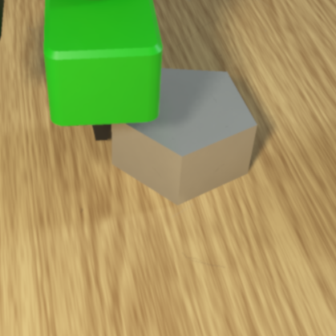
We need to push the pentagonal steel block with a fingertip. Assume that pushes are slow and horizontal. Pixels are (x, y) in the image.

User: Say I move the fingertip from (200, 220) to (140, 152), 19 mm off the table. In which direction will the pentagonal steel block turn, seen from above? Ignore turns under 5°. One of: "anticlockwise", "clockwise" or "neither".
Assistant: clockwise
